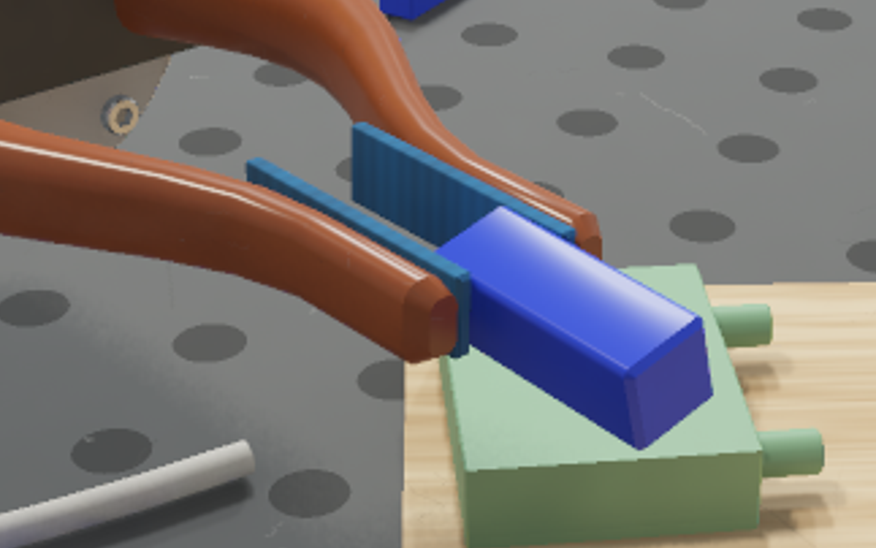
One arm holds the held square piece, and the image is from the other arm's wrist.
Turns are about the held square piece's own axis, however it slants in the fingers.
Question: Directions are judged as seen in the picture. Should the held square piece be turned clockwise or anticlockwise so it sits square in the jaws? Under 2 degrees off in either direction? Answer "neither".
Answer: clockwise
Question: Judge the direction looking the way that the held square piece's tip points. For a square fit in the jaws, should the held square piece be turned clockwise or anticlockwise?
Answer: anticlockwise
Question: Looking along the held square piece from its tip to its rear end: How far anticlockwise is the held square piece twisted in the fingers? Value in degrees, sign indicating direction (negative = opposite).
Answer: 15.4
